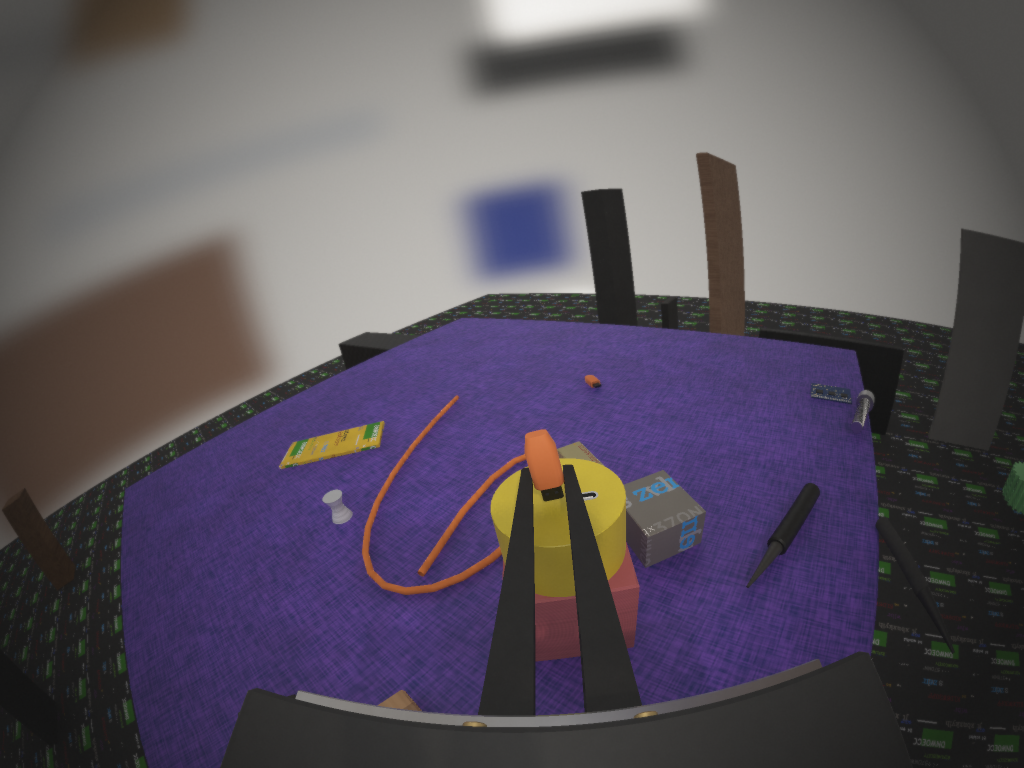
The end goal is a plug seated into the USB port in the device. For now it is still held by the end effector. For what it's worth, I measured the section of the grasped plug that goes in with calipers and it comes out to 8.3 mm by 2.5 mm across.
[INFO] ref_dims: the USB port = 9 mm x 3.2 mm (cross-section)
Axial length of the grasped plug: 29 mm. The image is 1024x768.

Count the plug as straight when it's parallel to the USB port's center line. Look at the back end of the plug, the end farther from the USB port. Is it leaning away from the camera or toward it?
Away

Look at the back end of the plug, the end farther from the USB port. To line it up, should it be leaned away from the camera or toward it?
Toward it

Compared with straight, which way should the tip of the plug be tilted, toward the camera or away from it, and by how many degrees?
Away from the camera, 7°

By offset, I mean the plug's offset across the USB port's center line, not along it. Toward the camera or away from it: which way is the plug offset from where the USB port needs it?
Toward

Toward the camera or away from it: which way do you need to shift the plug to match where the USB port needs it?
Away

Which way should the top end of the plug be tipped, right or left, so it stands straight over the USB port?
It should be tipped right.

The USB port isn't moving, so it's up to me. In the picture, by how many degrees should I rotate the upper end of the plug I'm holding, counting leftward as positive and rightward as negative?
-6°

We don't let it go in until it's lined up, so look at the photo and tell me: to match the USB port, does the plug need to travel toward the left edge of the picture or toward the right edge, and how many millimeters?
Toward the right edge, 12.2 mm
